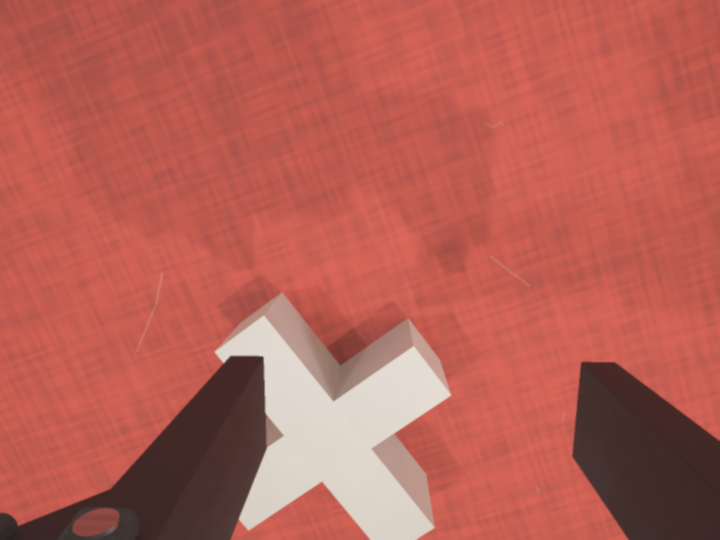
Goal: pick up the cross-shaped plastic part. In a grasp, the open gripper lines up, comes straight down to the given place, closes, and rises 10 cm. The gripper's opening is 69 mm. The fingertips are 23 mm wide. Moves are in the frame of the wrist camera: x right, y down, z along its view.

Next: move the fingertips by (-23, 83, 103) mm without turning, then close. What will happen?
A finger catches its edge, and pushes it aside.

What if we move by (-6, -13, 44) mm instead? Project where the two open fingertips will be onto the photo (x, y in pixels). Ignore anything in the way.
(272, 326) and (496, 330)
